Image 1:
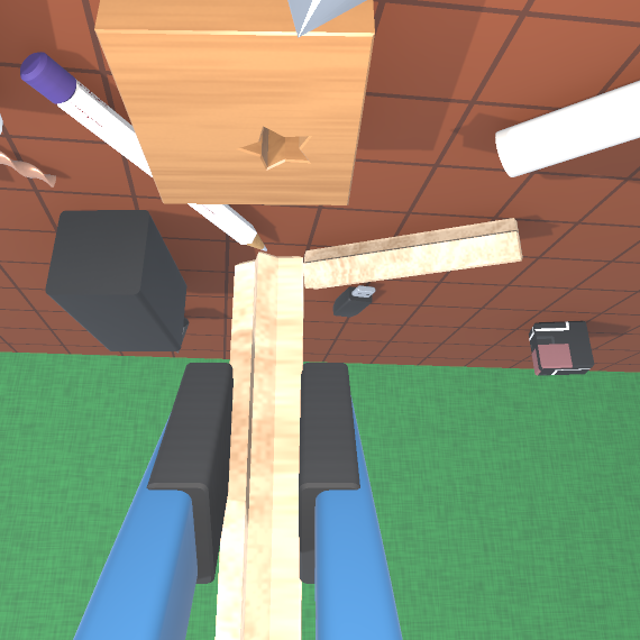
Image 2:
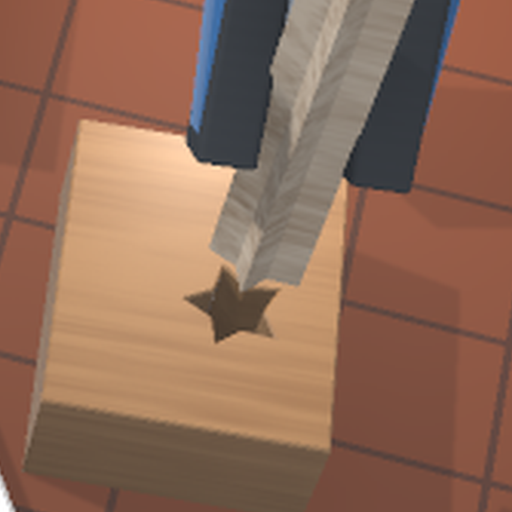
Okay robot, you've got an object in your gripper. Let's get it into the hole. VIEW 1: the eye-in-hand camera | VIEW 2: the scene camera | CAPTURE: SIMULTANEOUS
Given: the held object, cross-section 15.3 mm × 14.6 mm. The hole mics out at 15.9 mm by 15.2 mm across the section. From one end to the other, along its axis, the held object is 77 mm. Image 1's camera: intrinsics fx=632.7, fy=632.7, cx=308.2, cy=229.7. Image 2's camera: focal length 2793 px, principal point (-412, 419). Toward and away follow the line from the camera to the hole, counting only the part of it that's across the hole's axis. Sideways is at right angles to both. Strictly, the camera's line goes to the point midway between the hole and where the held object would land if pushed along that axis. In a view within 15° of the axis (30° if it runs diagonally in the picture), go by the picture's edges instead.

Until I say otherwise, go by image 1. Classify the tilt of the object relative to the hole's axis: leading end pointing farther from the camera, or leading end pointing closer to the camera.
closer

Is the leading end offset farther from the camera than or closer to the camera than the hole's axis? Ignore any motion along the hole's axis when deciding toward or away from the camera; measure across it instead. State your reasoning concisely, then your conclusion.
Image 1: leading end at (272, 262), hole at (277, 149)
Image 2: leading end at (258, 258), hole at (235, 306)
Let g be the gap along the axis, d the offset away from image 1's camera, and s the offset to the right in image 1
s ≈ -0.4 mm
In image 1 it looks 23.9 mm out along the axis: 0.84 g + 0.55 d = 23.9
In image 2 it looks 8.4 mm out along the axis: 0.61 g - 0.78 d + 0.12 s = 8.4
Solving: g = 23.5 mm, d = 7.6 mm
Answer: farther

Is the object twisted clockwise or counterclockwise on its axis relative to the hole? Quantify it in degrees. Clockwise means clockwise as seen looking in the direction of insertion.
1° counterclockwise

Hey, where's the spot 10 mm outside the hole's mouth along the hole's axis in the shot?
(276, 189)

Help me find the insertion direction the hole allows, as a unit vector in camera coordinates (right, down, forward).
[0.00, -0.90, 0.44]

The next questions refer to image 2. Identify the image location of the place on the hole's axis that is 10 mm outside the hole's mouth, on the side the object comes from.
(248, 271)

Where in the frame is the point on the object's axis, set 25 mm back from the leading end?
(293, 165)

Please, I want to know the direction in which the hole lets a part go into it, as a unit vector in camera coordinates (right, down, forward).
[-0.01, 0.54, 0.84]

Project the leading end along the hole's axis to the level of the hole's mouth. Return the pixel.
(227, 342)

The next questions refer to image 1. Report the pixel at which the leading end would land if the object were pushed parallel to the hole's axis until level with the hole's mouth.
(275, 168)
